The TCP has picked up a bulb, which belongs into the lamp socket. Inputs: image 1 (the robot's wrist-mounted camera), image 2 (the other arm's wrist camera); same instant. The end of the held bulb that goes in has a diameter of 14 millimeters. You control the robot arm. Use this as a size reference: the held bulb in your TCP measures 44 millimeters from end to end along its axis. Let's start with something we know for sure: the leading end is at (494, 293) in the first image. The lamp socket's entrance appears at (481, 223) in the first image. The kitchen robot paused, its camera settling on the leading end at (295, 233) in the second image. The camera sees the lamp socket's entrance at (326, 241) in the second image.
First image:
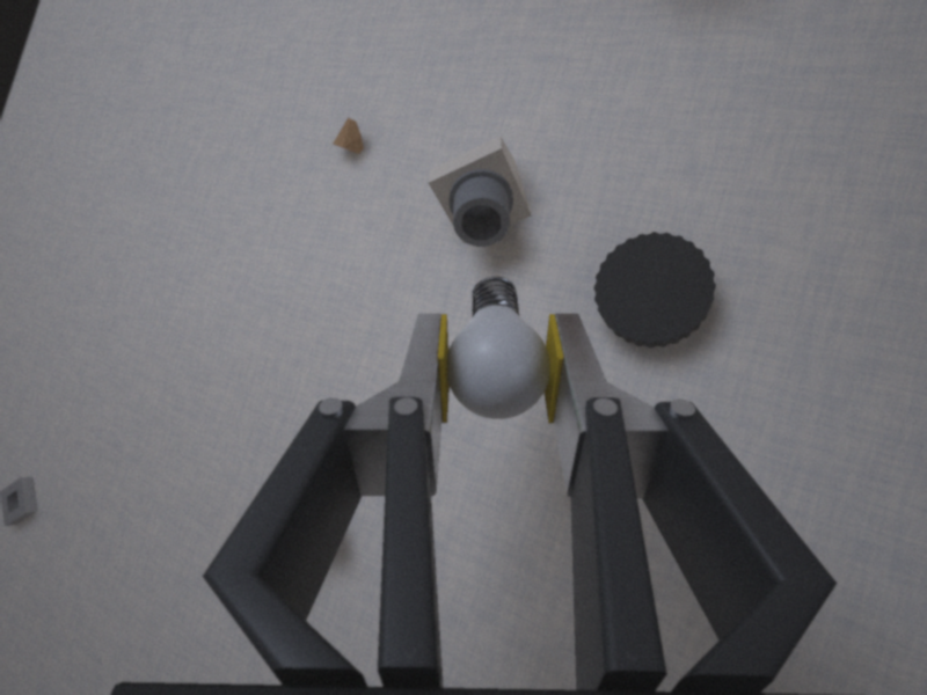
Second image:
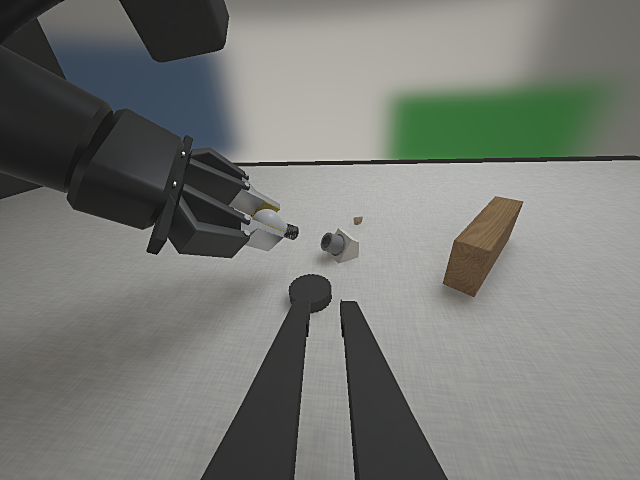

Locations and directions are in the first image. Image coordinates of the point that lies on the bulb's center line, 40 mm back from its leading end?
(498, 395)

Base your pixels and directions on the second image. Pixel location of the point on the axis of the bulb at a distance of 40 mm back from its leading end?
(257, 221)

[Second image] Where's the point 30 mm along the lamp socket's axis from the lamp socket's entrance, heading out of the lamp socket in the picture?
(303, 233)

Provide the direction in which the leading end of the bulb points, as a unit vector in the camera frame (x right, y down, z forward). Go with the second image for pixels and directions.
[0.78, 0.27, 0.57]

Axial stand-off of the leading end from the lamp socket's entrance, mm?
40.3 mm

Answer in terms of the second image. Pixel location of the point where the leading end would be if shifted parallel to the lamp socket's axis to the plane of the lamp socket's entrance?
(327, 243)

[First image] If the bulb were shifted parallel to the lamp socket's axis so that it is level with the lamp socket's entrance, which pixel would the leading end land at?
(491, 222)

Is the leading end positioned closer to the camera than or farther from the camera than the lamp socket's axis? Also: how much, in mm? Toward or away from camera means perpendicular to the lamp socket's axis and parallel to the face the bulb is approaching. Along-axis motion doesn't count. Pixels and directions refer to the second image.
Closer, 3.0 mm

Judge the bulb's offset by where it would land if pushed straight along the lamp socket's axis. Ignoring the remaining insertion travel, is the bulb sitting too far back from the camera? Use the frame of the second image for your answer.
No.

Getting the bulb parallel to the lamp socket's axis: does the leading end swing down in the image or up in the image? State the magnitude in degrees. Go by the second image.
0 degrees
